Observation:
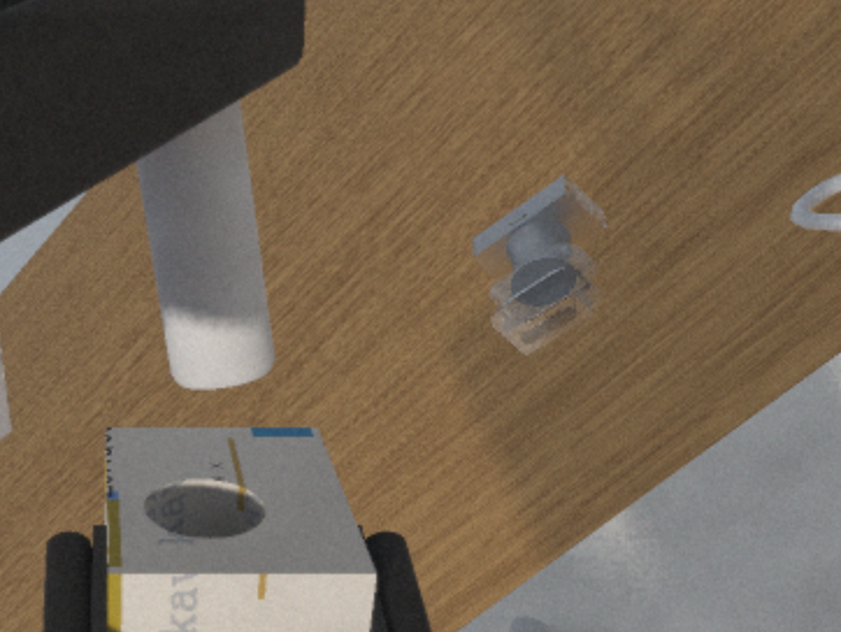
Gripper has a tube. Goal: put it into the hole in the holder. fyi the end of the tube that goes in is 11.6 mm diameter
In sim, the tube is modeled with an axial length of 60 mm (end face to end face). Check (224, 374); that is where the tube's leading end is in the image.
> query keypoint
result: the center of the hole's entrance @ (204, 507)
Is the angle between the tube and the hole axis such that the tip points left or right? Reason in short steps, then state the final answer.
Tip at (224, 374)
20 mm back along its center line: (196, 194)
If it were straight, that would be at (233, 195)
The difference has a component of 37.3 px left
At about 9.58 px/mm, that's 37.3 / 9.58 = 3.9 mm
Its tail end leans asin(3.9 / 20) = 11° that way, so its tip points right
So: right
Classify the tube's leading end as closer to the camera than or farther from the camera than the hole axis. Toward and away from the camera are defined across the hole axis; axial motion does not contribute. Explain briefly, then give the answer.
Tip at (224, 374), hole at (204, 507)
Gap along the axis ≈ 16.1 mm
Pushed straight in, it lands at (217, 501)
Its miss has a component of 6.7 px farther from the camera
Scale that way ≈ 4.11 px/mm
Offset = 6.7 / 4.11 = 1.6 mm
So: farther
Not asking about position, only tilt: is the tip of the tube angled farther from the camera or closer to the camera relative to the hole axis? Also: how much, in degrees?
closer, 7°
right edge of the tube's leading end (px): (270, 367)
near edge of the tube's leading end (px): (222, 387)
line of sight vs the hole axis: 61°
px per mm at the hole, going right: 8.6
